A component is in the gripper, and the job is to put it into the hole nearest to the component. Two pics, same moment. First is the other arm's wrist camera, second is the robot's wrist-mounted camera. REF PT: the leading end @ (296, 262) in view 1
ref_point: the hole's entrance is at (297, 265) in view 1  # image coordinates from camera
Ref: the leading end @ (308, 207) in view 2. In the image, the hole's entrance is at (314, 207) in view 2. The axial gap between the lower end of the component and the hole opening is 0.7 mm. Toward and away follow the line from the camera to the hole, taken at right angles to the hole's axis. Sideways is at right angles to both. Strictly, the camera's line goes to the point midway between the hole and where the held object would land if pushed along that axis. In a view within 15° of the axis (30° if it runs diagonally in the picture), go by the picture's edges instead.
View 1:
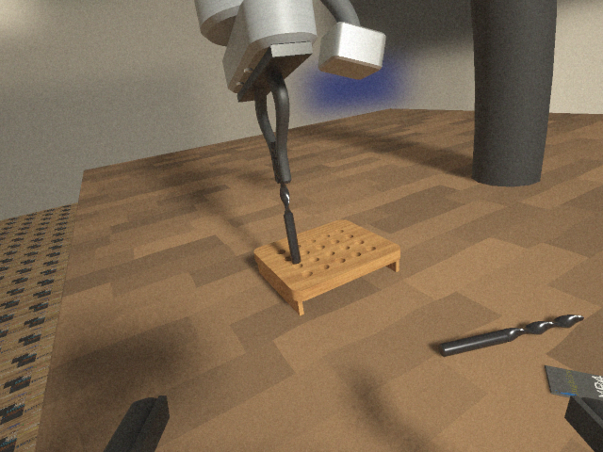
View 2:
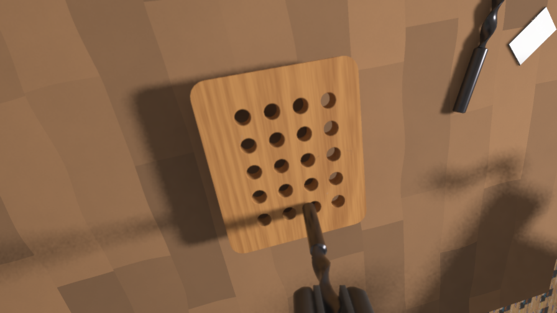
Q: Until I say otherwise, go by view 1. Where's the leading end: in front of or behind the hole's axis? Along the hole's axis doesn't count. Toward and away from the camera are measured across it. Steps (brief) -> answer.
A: View 1: leading end at (296, 262), hole at (297, 265)
View 2: leading end at (308, 207), hole at (314, 207)
Let g be the gap along the axis, d the offset away from view 1's camera, and s the offset to the right in view 1
s ≈ -0.2 mm
In view 1 it looks 2.2 mm out along the axis: 0.87 g + 0.5 d = 2.2
In view 2 it looks -1.4 mm out along the axis: 0.56 g - 0.6 d - 0.57 s = -1.4
Solving: g = 0.7 mm, d = 3.2 mm
Answer: Behind
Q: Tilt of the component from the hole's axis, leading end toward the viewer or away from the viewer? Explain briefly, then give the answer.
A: Leading end at (296, 262)
50 mm back along its center line: (284, 192)
If it were straight, that would be at (286, 194)
The difference has a component of 4.4 px away from the viewer
At about 0.47 px/mm, that's 4.4 / 0.47 = 9.4 mm
Its tail end leans asin(9.4 / 50) = 11° that way, so its leading end points toward the viewer
Answer: Toward
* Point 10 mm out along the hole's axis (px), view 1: (295, 253)
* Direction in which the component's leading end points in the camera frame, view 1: [0.16, 0.96, 0.22]
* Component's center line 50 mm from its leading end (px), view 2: (325, 280)
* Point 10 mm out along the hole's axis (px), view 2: (320, 217)
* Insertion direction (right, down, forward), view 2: [-0.19, -0.31, 0.93]
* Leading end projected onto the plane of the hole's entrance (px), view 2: (308, 207)
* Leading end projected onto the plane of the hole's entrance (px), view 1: (296, 263)
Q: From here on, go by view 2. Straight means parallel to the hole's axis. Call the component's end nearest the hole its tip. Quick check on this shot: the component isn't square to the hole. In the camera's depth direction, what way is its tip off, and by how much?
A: Away from the camera, 7°
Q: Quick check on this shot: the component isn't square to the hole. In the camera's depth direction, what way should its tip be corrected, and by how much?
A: Toward the camera, 7°
